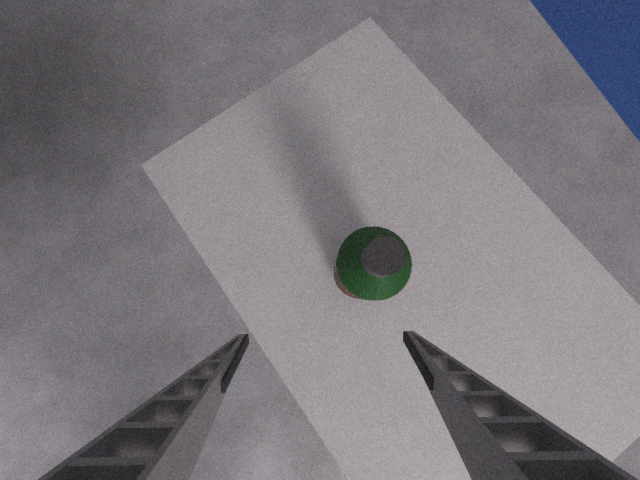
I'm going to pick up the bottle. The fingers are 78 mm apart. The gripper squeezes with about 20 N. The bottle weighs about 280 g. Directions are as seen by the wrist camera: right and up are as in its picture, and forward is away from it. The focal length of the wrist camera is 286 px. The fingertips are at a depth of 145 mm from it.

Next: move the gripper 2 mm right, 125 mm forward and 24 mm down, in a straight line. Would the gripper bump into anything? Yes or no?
No

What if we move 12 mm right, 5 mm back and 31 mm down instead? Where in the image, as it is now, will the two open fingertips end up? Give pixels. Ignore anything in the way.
(271, 404) and (430, 402)

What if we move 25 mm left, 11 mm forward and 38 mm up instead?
(207, 262) and (350, 259)

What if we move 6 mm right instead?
(261, 338) and (415, 335)

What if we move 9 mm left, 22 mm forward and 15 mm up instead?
(242, 300) and (375, 297)
